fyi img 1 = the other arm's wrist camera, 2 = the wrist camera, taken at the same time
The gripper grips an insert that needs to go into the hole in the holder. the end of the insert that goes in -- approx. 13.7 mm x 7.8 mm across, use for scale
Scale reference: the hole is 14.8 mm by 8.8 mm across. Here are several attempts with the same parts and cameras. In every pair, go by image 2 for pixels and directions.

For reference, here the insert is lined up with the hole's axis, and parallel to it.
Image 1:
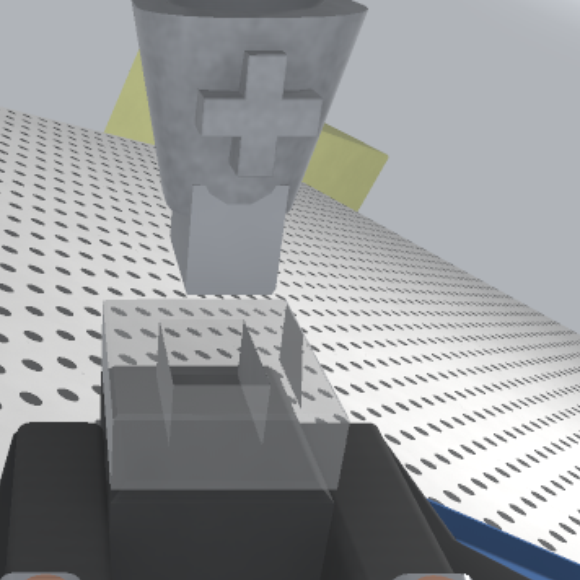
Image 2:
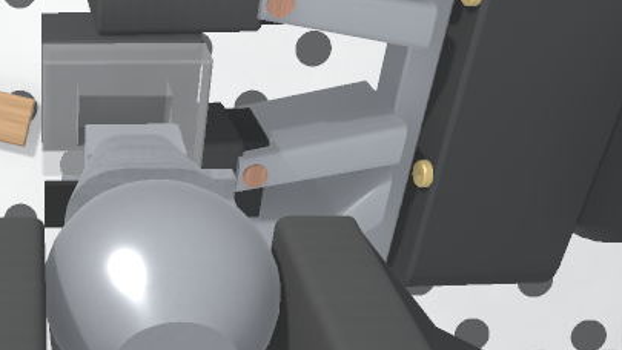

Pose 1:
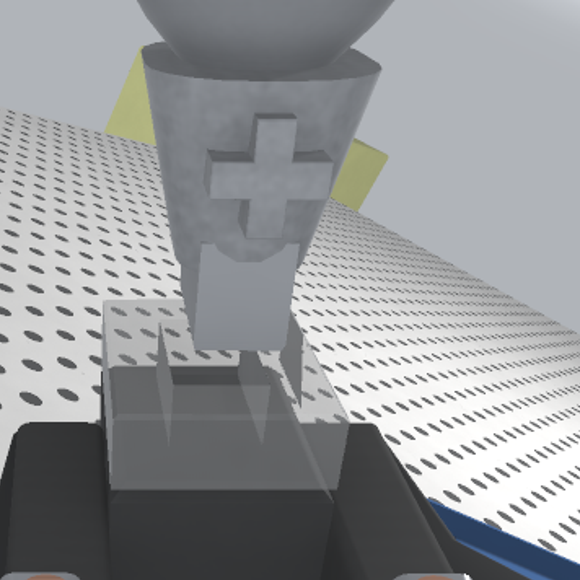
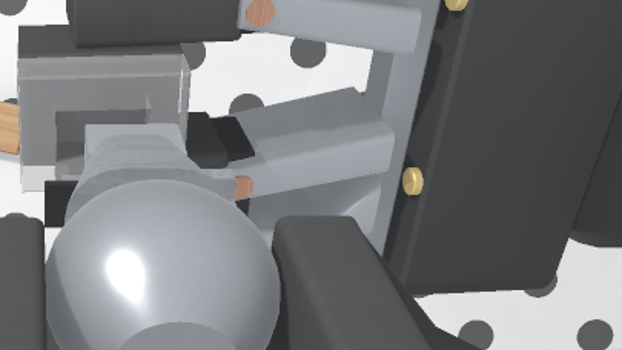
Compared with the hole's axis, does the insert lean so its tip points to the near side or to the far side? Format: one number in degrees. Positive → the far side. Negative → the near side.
0

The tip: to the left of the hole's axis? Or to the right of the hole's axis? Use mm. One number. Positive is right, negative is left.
+3.8

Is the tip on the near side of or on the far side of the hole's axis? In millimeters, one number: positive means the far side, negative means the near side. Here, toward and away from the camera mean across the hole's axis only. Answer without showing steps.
0.0
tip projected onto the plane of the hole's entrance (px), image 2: (126, 131)
